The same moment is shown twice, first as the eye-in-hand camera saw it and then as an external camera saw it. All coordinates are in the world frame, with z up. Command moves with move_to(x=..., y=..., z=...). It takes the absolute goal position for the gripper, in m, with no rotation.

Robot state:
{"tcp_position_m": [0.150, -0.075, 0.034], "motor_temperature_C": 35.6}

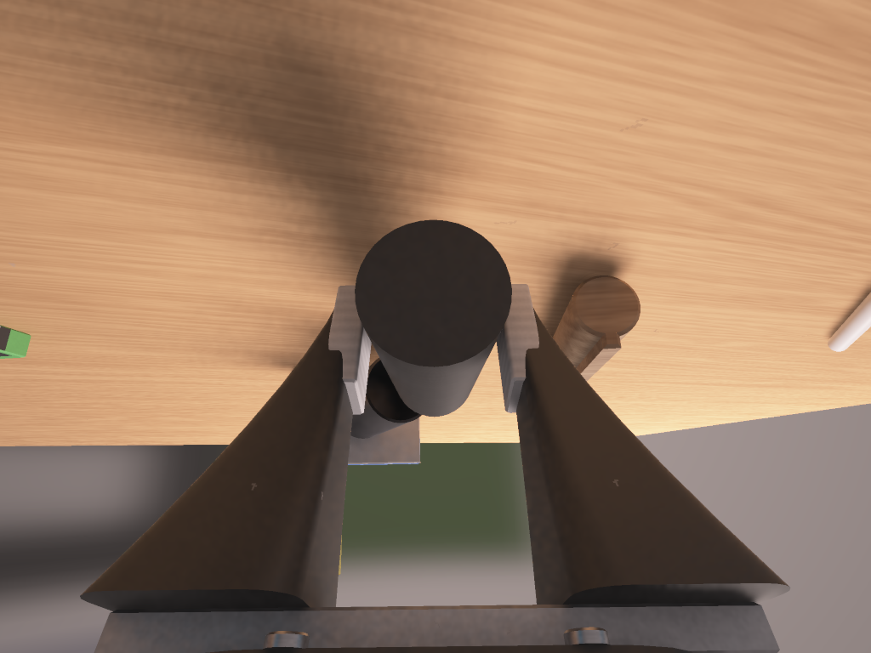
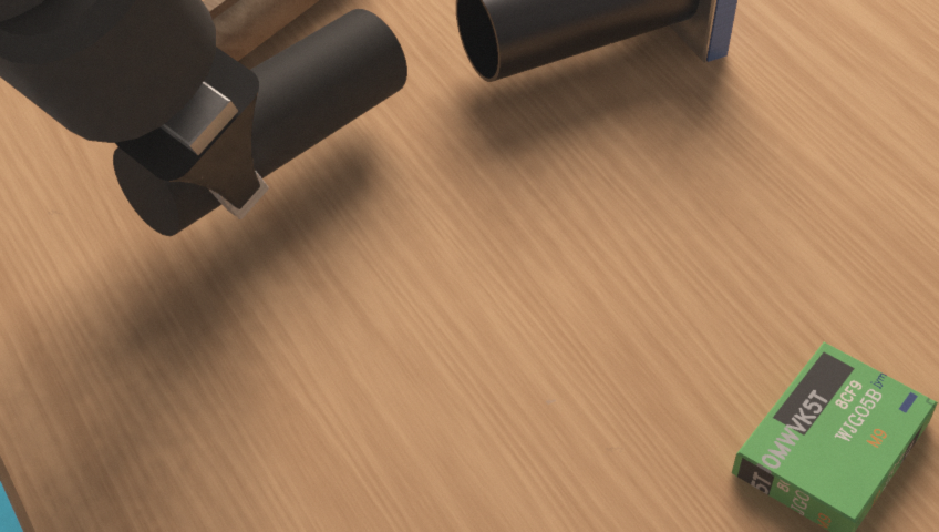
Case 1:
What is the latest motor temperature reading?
35.6 C

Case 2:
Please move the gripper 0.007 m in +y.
move_to(x=0.150, y=-0.068, z=0.034)
